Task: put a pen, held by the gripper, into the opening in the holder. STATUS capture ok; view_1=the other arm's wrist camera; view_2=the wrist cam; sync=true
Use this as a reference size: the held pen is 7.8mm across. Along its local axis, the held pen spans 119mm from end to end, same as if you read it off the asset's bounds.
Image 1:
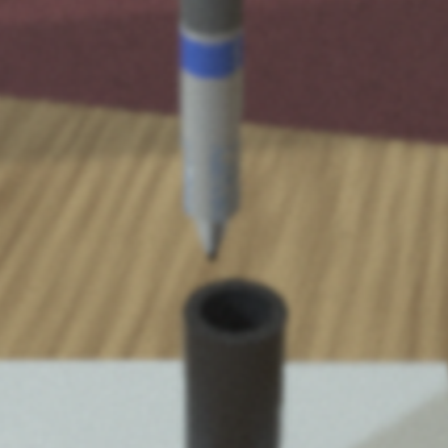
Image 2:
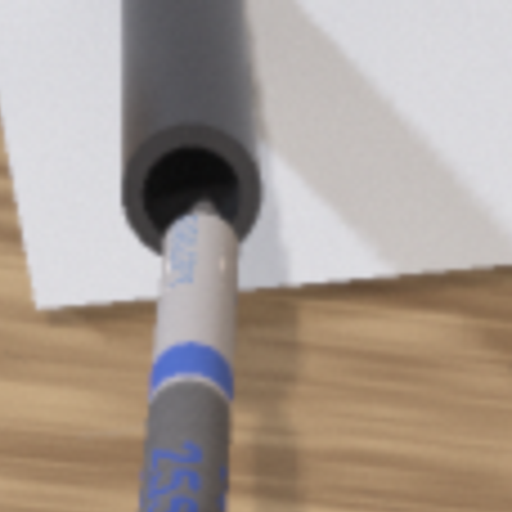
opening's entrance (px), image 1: [235, 310]
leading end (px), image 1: [212, 261]
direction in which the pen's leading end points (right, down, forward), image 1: [0.04, 0.71, 0.70]
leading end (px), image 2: [205, 199]
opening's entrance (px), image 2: [191, 195]
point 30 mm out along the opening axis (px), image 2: [199, 347]
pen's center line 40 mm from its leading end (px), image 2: [189, 419]
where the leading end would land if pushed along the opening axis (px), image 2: [203, 163]
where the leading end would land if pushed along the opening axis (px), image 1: [211, 303]
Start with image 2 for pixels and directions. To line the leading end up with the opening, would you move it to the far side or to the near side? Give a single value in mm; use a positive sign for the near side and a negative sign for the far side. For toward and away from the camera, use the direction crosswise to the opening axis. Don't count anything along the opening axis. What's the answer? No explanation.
-3.5
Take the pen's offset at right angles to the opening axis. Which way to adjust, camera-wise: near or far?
Far.
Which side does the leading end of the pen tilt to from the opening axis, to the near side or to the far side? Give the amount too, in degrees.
0.0°
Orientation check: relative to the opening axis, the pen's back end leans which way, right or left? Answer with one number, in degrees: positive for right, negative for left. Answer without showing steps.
-3.8
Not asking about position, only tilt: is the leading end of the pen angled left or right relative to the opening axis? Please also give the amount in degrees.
right, 3.8°
